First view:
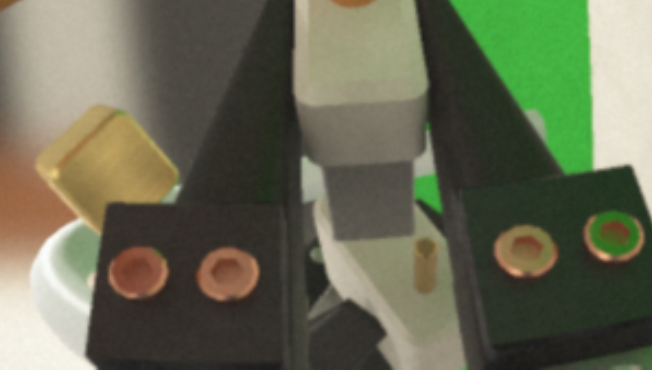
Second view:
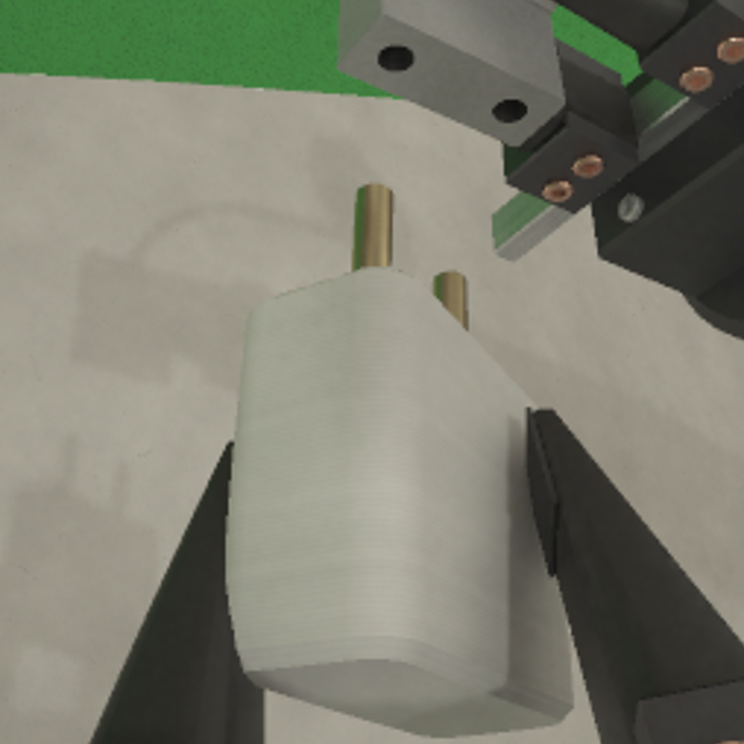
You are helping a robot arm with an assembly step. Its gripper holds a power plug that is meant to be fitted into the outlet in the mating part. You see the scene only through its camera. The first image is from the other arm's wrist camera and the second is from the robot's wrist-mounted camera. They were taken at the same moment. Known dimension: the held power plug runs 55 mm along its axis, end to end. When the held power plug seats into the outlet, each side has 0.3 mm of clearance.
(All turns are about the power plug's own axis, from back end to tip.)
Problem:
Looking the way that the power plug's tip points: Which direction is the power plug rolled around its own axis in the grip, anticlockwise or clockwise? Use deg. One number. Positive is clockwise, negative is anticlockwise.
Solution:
-27
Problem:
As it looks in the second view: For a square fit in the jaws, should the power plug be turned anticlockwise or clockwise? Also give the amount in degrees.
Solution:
clockwise, 27 deg
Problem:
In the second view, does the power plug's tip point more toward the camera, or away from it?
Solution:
away
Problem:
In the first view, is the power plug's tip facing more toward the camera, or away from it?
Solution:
toward
